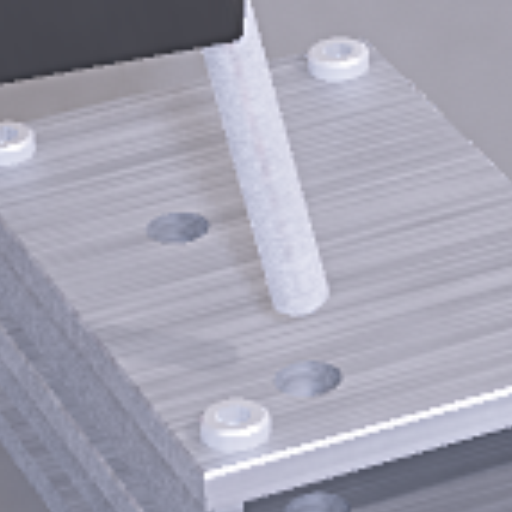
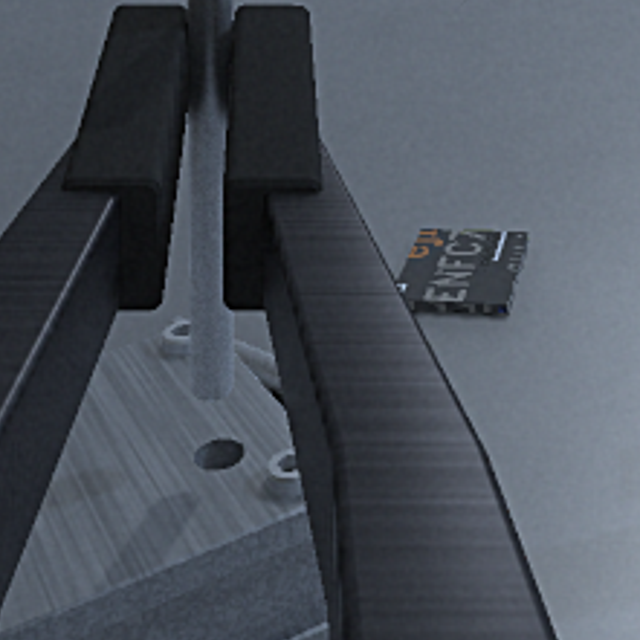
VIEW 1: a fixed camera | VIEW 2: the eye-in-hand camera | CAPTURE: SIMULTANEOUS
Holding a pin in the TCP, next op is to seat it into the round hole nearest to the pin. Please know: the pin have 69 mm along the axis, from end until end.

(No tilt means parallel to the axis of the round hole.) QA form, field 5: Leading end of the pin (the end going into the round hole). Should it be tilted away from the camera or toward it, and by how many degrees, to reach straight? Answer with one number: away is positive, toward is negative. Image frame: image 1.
-7°
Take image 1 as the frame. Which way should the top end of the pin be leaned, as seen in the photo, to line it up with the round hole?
Right
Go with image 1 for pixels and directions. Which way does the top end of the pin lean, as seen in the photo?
Left
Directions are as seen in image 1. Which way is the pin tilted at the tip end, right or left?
Right
